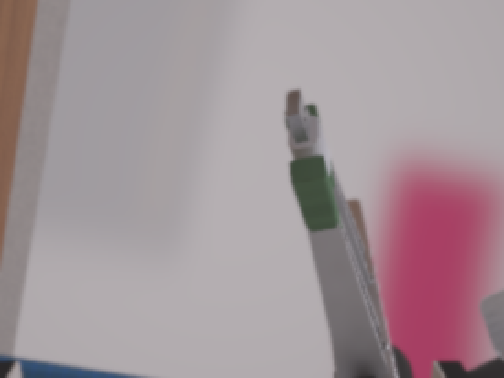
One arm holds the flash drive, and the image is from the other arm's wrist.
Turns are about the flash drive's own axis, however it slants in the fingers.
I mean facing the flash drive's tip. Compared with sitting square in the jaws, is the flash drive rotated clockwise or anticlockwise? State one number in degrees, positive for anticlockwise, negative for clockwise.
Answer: -5

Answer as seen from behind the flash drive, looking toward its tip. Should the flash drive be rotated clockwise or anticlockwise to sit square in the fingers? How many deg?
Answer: 5° clockwise
